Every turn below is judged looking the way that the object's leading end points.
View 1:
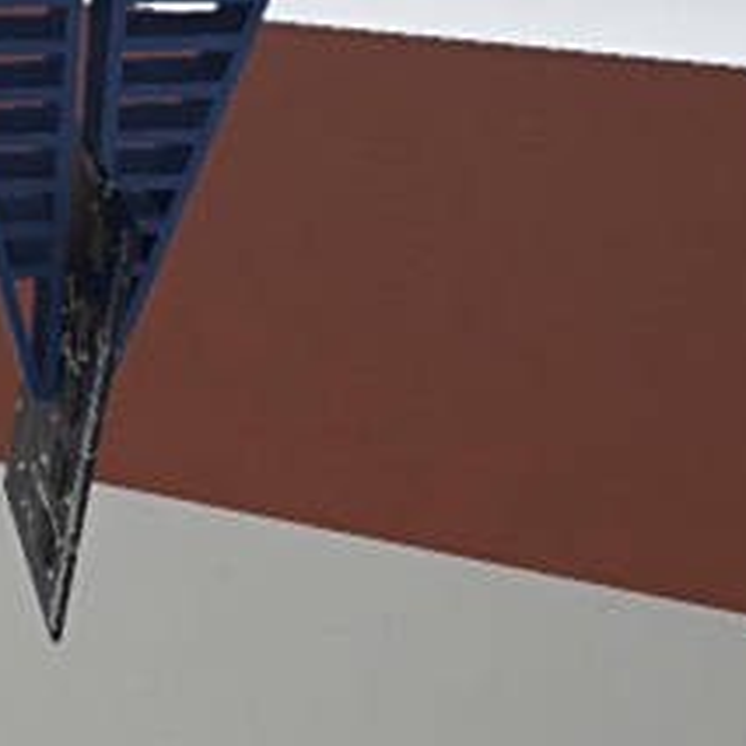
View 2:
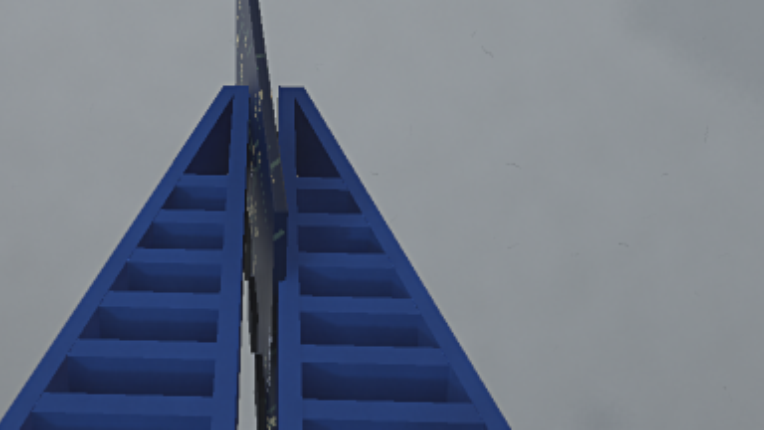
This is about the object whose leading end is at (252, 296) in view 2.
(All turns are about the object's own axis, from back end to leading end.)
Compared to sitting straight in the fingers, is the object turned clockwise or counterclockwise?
Counterclockwise
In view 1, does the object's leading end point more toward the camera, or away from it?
Toward
